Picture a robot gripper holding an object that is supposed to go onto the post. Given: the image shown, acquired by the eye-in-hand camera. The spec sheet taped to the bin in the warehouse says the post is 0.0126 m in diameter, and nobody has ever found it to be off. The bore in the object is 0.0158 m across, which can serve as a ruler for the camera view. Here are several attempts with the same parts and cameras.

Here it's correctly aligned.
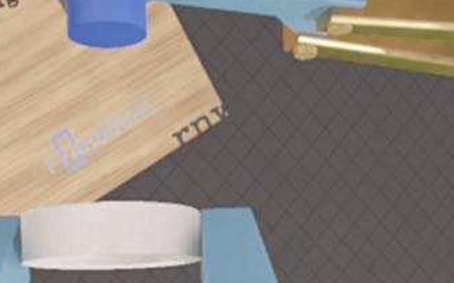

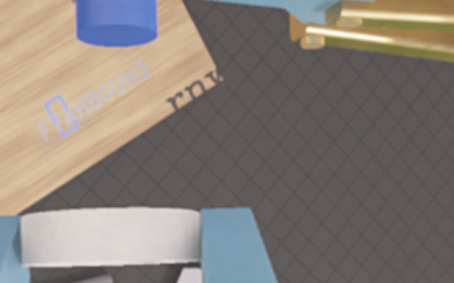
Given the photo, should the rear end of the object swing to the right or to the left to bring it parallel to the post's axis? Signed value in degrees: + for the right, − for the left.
0
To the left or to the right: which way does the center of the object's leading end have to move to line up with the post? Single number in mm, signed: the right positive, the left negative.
1.7
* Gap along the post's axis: 27.8 mm

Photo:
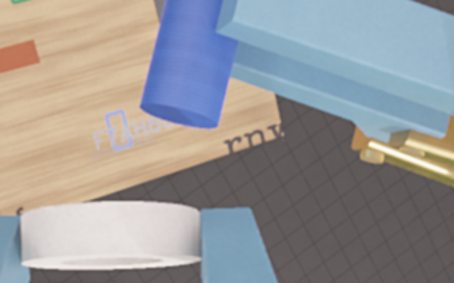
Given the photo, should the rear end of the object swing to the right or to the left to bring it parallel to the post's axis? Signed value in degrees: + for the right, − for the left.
-15
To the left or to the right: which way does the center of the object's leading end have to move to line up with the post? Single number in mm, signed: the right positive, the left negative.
6.4
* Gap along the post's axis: 17.2 mm
